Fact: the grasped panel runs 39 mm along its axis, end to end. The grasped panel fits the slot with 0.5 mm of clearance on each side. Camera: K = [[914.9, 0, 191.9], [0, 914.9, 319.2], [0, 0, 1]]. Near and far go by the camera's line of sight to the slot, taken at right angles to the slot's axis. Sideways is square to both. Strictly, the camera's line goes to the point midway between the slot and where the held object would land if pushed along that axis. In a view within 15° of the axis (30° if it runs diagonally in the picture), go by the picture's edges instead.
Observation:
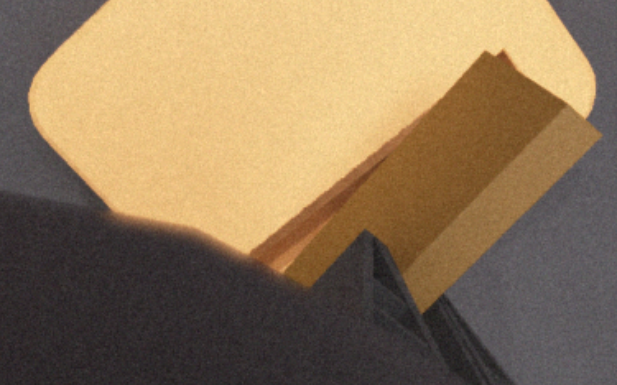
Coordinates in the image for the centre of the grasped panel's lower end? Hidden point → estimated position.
[349, 223]

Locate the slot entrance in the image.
[363, 184]

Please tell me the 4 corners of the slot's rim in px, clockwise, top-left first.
[216, 279], [503, 50], [524, 79], [239, 303]

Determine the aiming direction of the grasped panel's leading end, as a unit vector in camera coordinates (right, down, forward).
[0.04, -0.43, 0.90]

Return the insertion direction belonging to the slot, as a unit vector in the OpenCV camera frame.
[0.01, -0.43, 0.90]

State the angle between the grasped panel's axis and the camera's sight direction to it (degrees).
21 degrees

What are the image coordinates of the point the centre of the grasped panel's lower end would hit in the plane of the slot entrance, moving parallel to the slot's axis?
[329, 178]

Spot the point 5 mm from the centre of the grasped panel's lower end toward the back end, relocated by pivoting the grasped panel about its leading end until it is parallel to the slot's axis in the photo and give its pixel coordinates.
[353, 233]

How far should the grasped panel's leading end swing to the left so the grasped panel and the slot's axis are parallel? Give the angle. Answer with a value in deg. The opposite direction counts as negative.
1

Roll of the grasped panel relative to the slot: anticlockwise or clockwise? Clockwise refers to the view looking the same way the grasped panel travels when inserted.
Anticlockwise

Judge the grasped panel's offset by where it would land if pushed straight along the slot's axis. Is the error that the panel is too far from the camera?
No

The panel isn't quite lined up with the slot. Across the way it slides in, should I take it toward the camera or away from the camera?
away

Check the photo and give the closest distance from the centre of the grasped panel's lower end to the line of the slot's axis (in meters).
0.0066 m
